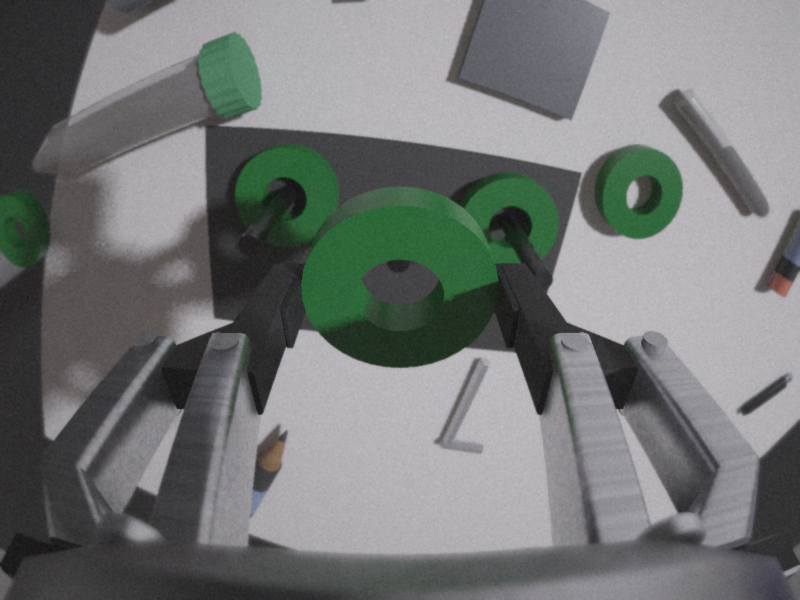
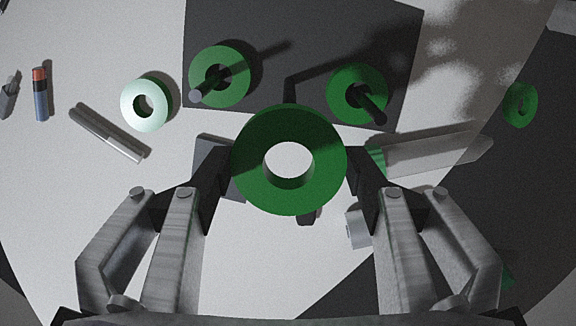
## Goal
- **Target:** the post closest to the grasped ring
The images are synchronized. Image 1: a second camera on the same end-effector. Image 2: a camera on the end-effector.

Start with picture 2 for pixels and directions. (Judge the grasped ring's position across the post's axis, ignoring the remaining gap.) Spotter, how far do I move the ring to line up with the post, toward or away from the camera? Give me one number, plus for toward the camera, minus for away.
+11.5 mm

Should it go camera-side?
Yes.

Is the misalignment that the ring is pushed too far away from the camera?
Yes

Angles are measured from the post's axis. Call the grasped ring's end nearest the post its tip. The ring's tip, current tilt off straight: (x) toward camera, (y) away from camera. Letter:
y

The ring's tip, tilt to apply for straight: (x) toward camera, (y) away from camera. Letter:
x

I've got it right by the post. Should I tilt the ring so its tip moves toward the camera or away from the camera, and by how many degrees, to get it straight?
Tip toward the camera, 6°
